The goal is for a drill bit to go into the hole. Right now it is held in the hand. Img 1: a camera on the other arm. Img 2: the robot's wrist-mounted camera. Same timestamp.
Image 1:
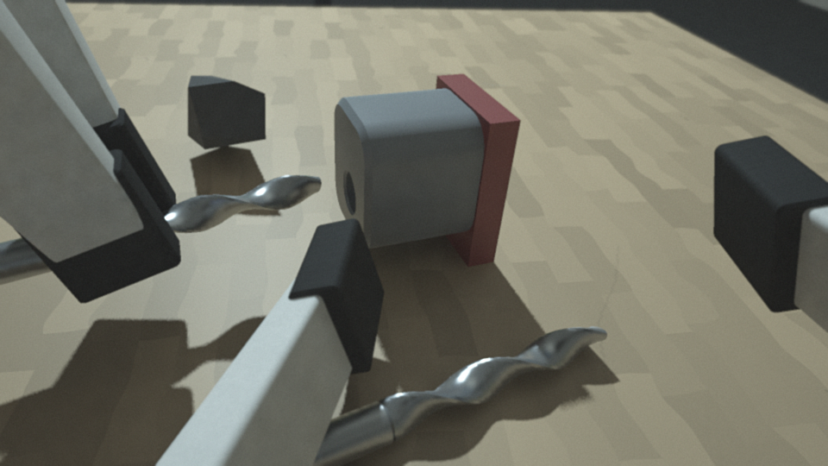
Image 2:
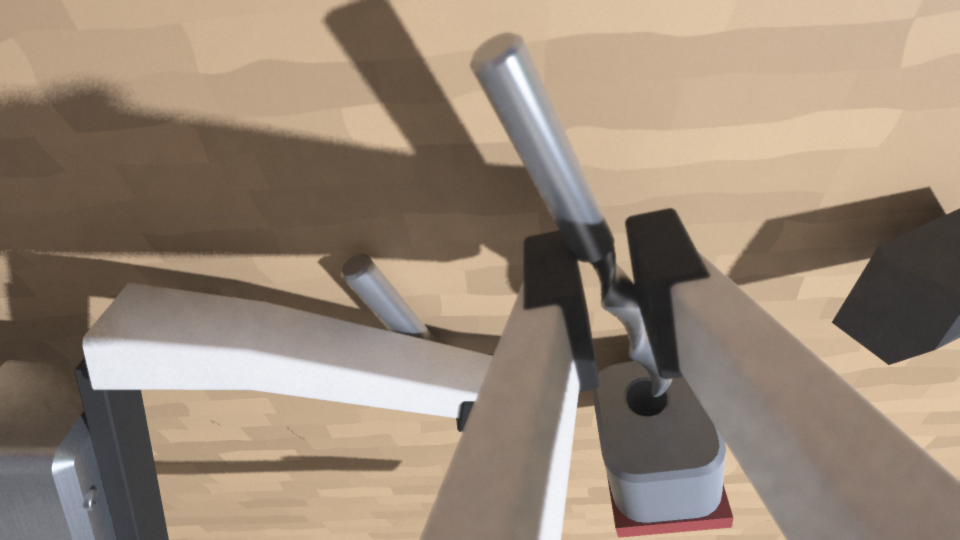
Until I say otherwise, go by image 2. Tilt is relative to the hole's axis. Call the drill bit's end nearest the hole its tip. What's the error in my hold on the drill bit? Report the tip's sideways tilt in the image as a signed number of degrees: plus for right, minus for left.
11.2°
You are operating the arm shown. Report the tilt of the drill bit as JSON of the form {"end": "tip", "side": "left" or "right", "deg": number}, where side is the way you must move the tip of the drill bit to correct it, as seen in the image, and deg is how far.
{"end": "tip", "side": "left", "deg": 11.2}
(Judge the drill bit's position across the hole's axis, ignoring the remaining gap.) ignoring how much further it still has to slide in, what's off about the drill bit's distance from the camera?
it's too close
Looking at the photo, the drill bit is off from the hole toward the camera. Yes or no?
Yes
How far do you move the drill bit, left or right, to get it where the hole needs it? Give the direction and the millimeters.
4.6 mm left
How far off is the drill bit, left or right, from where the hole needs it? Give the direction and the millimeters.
4.6 mm right
